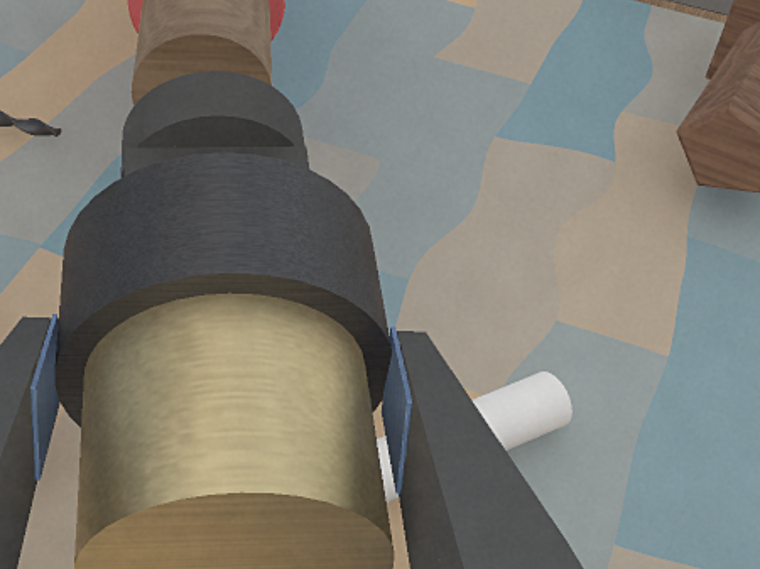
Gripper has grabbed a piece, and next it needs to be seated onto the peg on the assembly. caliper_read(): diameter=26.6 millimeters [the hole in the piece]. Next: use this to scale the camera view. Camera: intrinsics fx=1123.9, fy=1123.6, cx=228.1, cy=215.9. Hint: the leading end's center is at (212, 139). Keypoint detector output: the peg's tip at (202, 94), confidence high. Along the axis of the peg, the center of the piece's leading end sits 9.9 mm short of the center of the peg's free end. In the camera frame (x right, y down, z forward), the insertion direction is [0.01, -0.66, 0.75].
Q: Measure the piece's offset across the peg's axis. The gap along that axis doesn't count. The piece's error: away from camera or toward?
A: Away from the camera.
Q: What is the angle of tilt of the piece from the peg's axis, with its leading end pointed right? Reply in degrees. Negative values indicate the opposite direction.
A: -3
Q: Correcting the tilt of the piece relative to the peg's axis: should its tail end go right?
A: no
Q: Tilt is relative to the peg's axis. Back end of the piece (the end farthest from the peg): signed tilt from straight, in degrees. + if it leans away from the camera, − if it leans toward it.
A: 6°
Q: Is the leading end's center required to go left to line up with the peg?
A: yes
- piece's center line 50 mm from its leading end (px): (225, 388)
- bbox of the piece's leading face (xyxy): [122, 70, 302, 201]
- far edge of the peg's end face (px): (200, 150)
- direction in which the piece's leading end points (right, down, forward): [-0.04, -0.73, 0.68]
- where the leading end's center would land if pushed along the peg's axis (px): (213, 105)
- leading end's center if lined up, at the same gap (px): (200, 129)
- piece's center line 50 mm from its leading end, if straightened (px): (204, 366)
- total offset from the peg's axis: 3 mm
